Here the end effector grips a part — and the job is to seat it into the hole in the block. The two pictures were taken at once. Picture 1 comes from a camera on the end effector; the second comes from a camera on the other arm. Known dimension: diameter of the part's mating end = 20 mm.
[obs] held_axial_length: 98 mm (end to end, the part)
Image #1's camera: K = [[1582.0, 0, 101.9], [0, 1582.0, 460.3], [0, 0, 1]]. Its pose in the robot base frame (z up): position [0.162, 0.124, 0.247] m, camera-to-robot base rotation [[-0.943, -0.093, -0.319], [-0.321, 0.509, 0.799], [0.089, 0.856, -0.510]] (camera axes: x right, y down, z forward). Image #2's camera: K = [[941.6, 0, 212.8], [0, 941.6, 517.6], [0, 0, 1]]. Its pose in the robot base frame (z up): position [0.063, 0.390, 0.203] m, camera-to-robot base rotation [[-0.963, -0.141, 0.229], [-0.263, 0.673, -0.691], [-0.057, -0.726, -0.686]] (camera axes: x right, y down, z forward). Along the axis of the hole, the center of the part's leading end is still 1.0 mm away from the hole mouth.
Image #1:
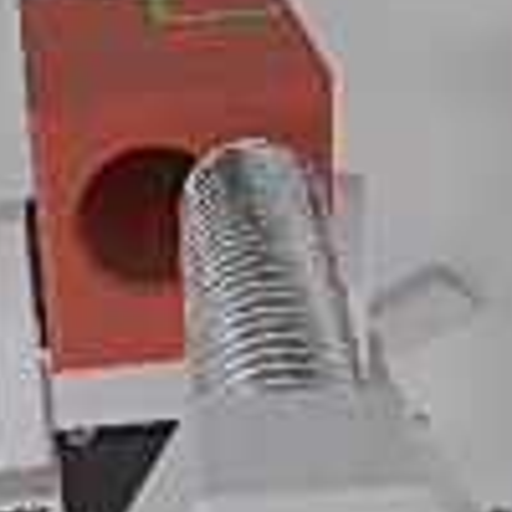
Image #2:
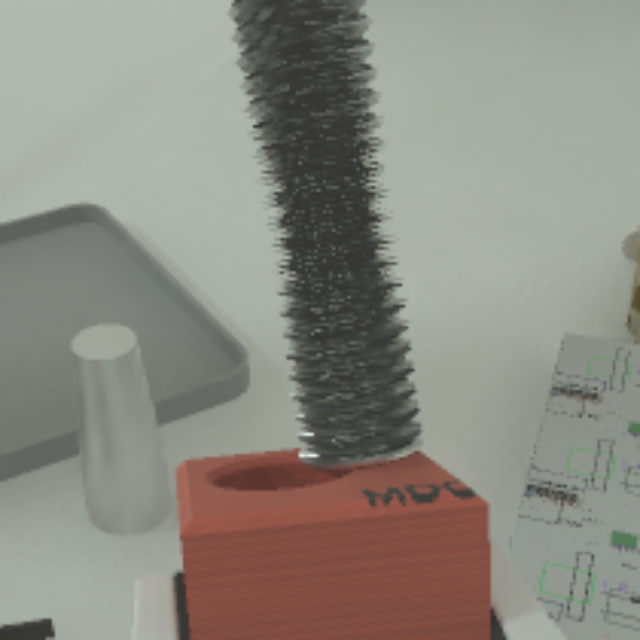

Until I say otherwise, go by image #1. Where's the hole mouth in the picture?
[154, 220]
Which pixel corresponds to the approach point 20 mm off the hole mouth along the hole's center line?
[168, 281]
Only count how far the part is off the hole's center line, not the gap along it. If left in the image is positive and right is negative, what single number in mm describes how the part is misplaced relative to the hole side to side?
-13.5 mm
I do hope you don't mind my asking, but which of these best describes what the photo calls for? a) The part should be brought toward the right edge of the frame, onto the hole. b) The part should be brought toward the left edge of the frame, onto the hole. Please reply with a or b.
b
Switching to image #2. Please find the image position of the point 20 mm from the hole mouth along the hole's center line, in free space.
[269, 342]
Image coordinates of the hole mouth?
[278, 471]
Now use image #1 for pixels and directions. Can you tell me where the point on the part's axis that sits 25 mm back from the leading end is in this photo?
[262, 282]
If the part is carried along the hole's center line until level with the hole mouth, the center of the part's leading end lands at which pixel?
[250, 200]
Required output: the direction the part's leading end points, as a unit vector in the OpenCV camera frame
[0.02, -0.53, 0.85]
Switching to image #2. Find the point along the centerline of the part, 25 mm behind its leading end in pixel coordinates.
[339, 294]
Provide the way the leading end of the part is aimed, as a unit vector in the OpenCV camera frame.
[0.18, 0.94, 0.28]
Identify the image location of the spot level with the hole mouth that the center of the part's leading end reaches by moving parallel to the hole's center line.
[362, 460]
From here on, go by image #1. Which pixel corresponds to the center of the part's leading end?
[251, 203]
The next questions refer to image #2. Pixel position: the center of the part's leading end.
[361, 454]
